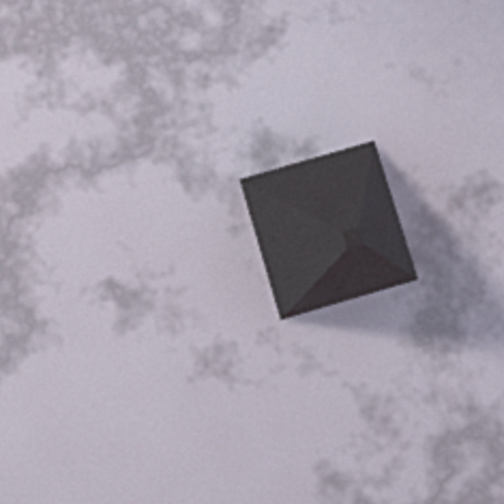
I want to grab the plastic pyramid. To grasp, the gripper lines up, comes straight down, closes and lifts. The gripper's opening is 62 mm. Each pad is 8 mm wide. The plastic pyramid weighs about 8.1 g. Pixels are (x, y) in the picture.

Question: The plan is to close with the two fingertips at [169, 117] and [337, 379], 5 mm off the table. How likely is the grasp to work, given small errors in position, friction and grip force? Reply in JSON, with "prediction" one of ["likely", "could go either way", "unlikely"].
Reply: {"prediction": "unlikely"}
